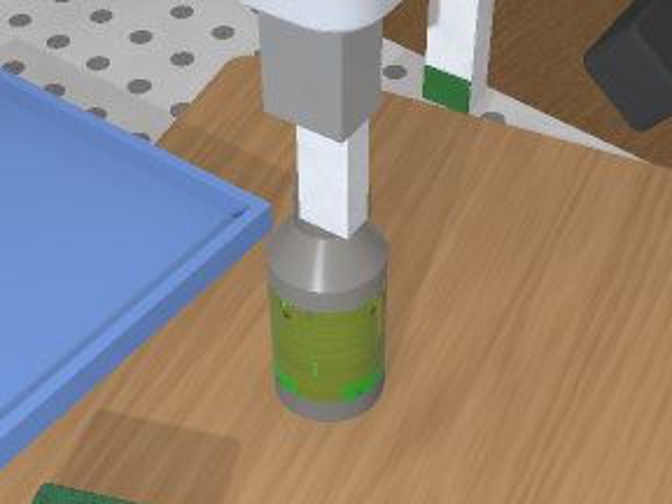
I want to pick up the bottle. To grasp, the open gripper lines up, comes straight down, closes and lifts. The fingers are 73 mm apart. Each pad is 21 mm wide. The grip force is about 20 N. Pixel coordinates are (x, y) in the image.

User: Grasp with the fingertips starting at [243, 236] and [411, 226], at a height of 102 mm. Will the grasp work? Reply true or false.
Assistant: true
